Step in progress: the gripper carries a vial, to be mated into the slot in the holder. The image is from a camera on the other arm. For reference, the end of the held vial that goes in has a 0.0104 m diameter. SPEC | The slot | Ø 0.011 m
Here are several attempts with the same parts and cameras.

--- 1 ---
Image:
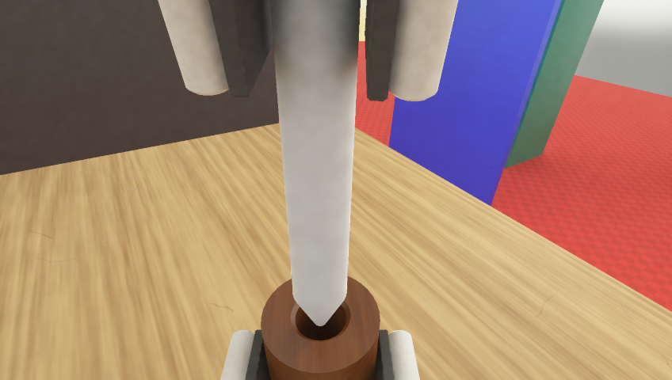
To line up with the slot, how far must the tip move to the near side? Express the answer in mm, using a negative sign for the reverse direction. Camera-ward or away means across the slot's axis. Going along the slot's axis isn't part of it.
-1.5
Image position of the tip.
(320,320)
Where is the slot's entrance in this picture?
(320,314)
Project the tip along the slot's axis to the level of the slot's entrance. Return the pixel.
(320,321)

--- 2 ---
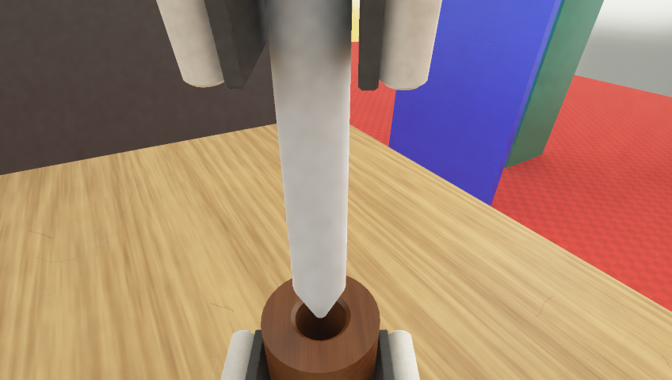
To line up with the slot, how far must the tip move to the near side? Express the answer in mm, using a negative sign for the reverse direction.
0.0
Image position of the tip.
(320,312)
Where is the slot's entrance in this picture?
(320,314)
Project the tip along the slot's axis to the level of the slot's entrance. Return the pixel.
(320,314)

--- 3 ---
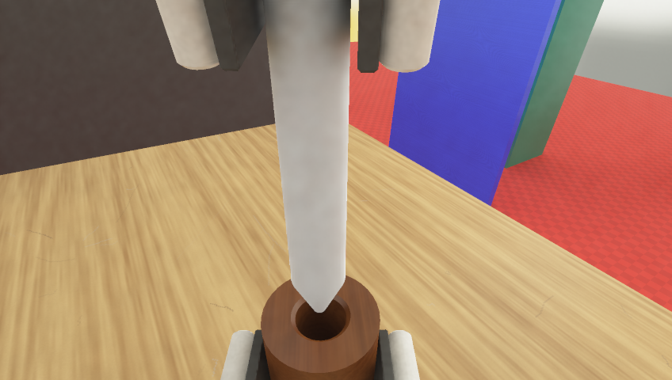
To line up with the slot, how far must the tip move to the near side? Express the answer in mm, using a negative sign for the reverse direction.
-0.2
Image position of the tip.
(319,307)
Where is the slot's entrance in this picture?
(320,314)
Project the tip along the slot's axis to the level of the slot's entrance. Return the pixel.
(319,315)

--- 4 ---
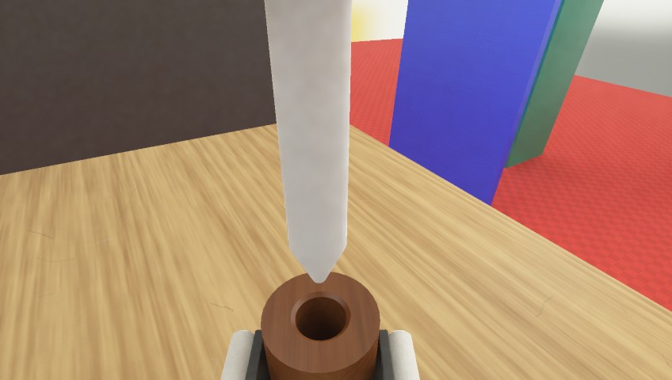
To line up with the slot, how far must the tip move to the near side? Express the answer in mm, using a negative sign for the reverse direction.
0.0
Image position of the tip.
(319,278)
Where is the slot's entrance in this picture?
(320,314)
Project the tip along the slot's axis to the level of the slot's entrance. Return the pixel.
(320,314)

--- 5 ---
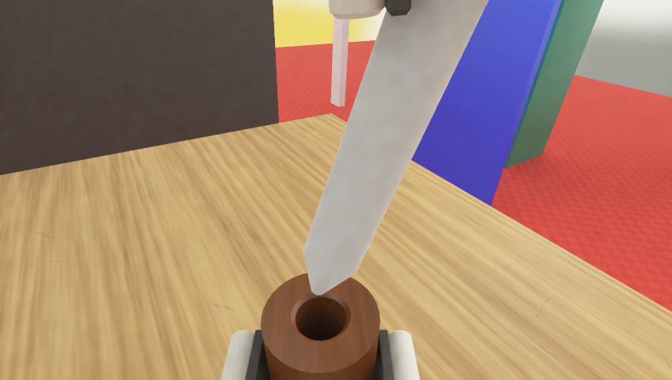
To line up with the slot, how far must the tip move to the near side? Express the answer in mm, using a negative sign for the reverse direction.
-1.5
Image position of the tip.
(317,289)
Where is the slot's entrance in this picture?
(320,314)
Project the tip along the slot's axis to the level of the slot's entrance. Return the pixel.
(319,321)

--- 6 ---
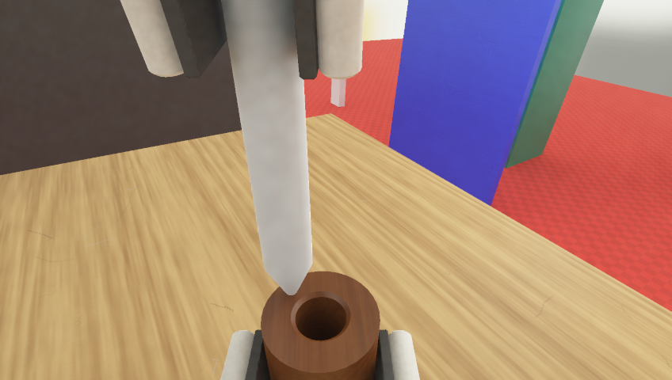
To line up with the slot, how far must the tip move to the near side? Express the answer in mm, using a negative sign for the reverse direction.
7.2
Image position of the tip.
(291,290)
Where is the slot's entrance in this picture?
(320,314)
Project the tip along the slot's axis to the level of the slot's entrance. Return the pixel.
(291,291)

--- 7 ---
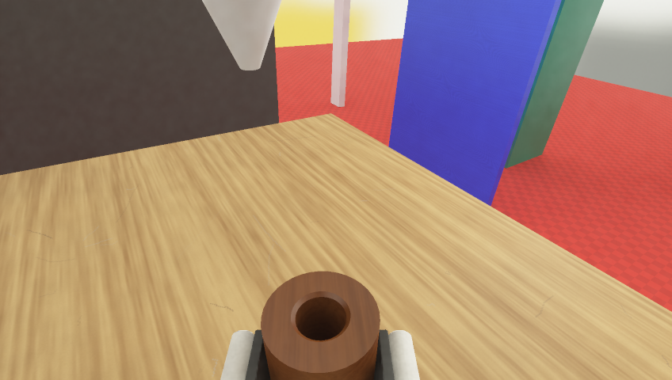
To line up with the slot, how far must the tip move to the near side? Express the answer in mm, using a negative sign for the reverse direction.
1.4
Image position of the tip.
(250,67)
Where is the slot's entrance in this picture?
(320,314)
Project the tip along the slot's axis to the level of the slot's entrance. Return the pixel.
(282,314)

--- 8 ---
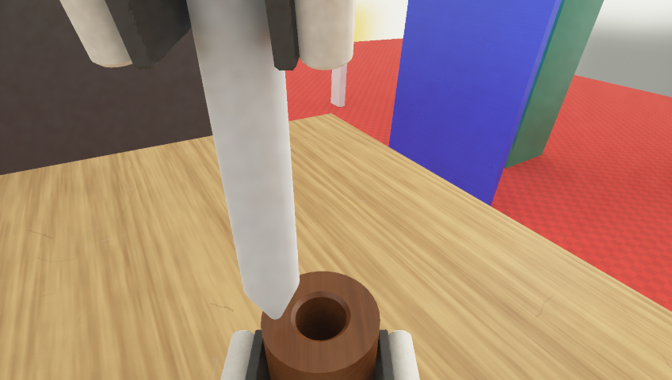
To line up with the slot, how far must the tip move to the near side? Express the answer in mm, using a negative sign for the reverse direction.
-0.8
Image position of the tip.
(275,313)
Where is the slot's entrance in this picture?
(320,314)
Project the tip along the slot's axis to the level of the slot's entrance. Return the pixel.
(277,324)
